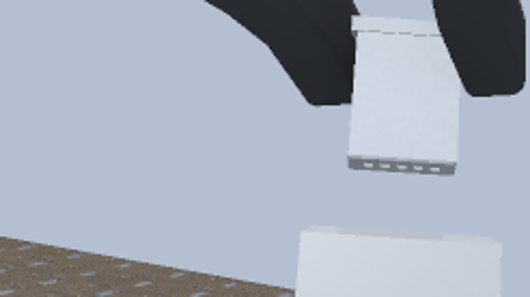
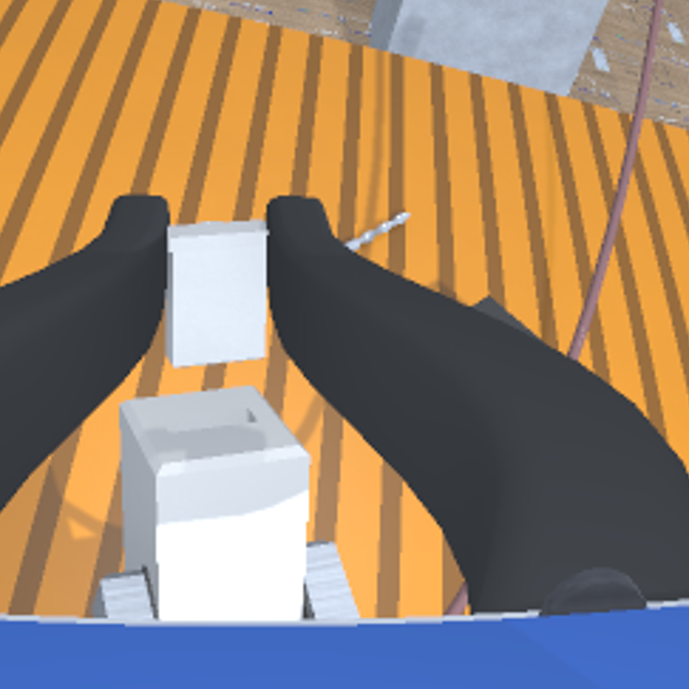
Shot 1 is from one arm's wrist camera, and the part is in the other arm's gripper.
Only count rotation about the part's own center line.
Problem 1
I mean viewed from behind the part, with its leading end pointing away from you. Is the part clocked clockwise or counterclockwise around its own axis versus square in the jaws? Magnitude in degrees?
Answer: Counterclockwise, 16 degrees
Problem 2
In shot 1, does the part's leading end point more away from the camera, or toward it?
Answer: Toward
